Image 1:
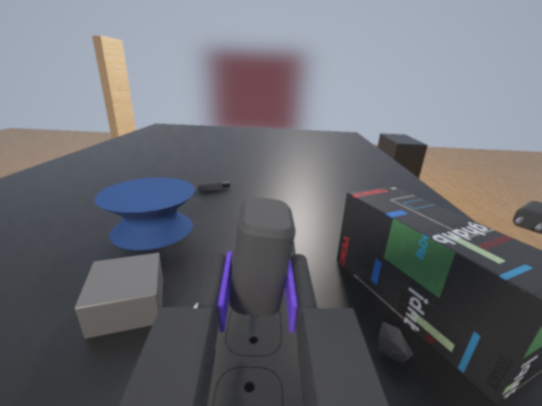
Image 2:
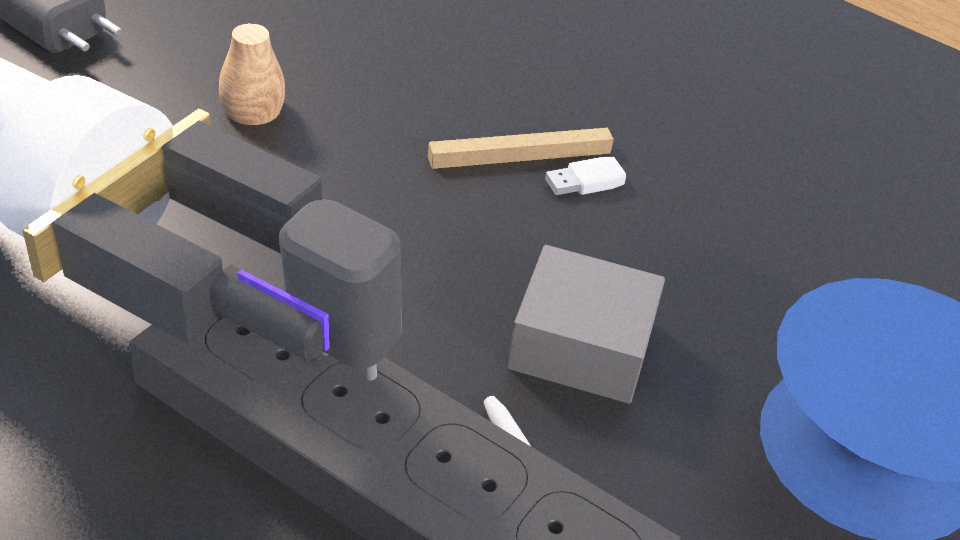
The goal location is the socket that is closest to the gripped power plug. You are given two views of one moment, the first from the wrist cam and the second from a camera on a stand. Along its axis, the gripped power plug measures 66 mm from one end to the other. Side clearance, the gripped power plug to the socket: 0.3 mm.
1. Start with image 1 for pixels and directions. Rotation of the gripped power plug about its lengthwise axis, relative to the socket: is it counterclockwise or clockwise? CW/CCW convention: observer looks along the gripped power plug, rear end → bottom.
counterclockwise
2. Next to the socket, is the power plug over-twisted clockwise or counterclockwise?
counterclockwise
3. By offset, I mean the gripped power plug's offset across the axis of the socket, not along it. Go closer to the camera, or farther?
Farther.
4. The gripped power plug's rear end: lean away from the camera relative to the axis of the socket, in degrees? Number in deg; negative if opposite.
-1
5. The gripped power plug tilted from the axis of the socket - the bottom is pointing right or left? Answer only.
left
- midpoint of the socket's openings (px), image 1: [254, 326]
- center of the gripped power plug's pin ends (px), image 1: [250, 318]
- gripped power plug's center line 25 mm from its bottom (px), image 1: [256, 282]
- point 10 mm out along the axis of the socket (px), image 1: [254, 313]
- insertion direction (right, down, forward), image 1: [-0.04, 0.91, 0.41]
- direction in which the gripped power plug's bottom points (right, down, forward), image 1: [-0.14, 0.90, 0.41]
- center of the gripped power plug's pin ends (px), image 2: [348, 363]
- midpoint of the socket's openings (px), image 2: [361, 404]
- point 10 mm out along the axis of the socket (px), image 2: [362, 385]
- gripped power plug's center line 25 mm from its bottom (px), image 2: [345, 318]
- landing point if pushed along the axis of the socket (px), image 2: [347, 390]
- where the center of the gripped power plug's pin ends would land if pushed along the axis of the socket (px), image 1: [250, 336]
